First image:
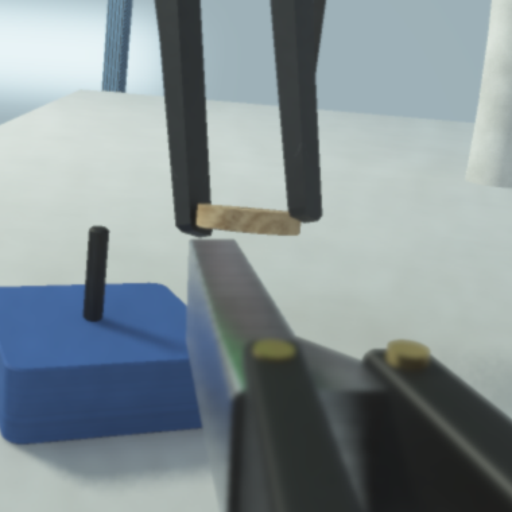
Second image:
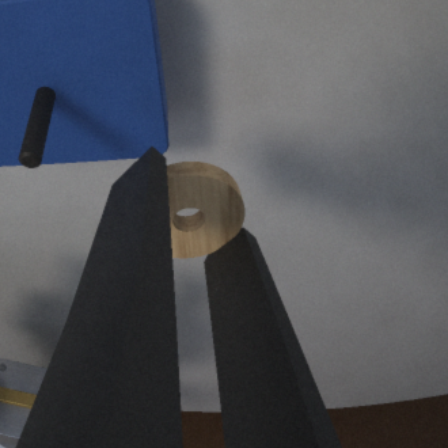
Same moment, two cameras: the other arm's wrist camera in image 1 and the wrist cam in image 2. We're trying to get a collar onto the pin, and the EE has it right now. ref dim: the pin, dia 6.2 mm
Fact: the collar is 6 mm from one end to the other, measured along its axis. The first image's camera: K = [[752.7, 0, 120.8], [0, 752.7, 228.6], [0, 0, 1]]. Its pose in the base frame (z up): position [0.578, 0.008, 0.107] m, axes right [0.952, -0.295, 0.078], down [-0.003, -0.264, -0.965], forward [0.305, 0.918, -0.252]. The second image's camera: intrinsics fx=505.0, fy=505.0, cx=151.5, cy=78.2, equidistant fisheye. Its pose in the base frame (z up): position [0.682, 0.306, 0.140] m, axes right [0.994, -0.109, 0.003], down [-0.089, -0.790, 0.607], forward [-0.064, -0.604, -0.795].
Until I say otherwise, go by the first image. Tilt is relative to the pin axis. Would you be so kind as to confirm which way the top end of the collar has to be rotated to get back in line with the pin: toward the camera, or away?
Toward
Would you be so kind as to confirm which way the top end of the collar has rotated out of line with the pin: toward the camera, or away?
Away
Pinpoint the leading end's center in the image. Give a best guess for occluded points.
(247, 230)
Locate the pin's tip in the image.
(99, 227)
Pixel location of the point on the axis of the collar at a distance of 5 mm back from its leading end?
(249, 212)
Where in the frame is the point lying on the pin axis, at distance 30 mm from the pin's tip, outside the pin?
(106, 126)
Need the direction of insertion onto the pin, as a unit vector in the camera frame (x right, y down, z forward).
[-0.08, 0.96, 0.25]
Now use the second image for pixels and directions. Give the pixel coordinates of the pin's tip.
(29, 162)
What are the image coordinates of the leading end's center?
(186, 204)
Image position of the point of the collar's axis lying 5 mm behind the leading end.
(188, 217)
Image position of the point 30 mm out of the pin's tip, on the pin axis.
(8, 258)
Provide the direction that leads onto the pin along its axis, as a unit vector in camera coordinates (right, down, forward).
[0.00, -0.61, 0.79]
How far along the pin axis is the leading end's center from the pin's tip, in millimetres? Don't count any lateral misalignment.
3.7 mm
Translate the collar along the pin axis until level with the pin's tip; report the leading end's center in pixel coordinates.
(185, 194)
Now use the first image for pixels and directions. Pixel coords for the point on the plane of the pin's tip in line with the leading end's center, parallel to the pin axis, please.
(245, 242)
